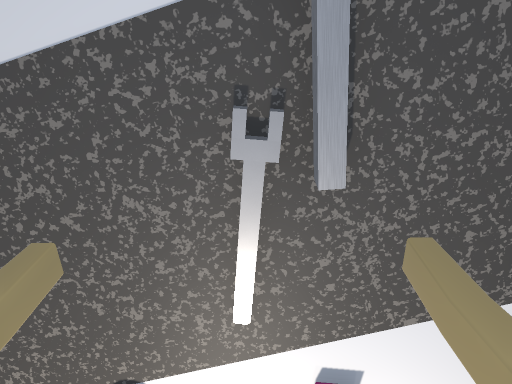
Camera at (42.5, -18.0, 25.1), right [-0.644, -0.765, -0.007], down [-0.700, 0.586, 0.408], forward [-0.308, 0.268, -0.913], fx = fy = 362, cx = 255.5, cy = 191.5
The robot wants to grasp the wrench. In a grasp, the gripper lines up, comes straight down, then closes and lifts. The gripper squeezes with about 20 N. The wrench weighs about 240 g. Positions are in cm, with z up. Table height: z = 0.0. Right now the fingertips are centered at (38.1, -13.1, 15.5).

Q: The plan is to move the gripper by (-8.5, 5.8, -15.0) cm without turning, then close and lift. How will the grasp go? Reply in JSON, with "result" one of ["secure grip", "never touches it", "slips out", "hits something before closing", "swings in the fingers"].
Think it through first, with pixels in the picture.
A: Open fingertips: (193, 257) and (327, 256)
Their height above the table: 0.4 cm
Way in: clear.
The fingers overlap it by 0.5 cm from their tips.
Width at the pads: 1.5 cm
Once gripped, the pads press on it head-on.
Weight: about 240 g
Center of mass: (249, 219), 3.6 cm horizontally from the middle of where it's gripped
The pads can hold that.
Answer: {"result": "secure grip"}

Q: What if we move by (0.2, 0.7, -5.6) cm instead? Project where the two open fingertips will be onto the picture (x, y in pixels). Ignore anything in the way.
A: (107, 194) and (344, 190)

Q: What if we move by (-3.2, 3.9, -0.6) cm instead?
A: (72, 357) and (353, 355)
